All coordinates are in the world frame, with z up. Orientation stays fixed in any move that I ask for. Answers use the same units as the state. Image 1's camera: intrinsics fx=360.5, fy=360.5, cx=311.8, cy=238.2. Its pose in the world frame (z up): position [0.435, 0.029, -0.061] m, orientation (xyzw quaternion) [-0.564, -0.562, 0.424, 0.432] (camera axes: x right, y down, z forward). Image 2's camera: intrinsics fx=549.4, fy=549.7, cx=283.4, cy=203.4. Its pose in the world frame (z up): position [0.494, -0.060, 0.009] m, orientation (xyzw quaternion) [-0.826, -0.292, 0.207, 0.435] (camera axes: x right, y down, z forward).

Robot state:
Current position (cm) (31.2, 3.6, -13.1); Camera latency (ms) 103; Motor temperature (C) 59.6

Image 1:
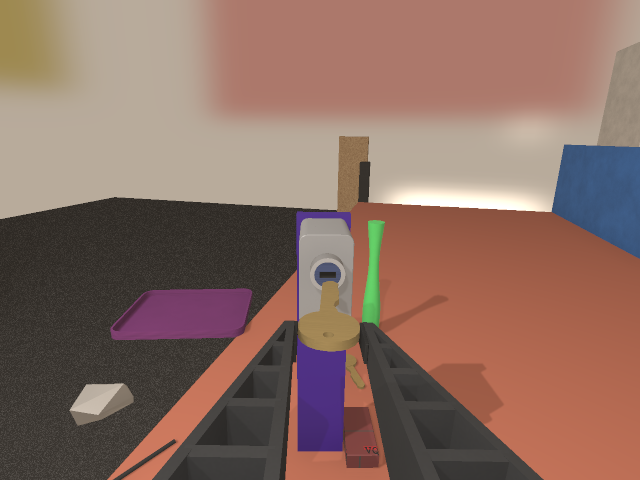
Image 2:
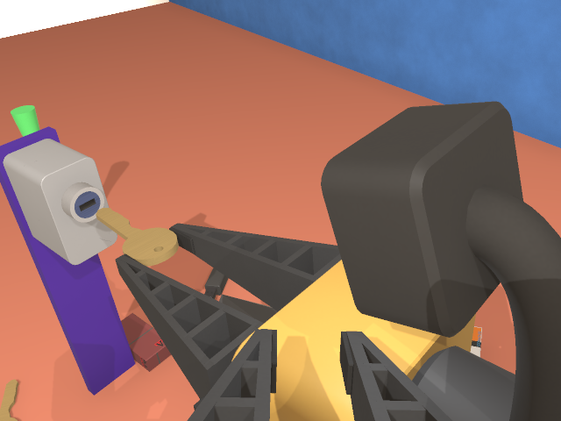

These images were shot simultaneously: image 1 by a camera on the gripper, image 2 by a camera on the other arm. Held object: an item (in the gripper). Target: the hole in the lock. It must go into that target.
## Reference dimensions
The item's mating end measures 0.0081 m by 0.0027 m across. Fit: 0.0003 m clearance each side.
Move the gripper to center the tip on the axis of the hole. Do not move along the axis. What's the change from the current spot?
(0.0, -0.1, 0.1)

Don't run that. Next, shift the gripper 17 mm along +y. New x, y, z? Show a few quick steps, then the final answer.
Now at (31.2, 3.6, -13.1)
Move by (0.0, 1.7, 0.0)
x: 31.2 + 0.0 = 31.2
y: 3.6 + 1.7 = 5.3
z: -13.1 + 0.0 = -13.1
Answer: (31.2, 5.3, -13.1)

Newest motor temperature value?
59.6 C
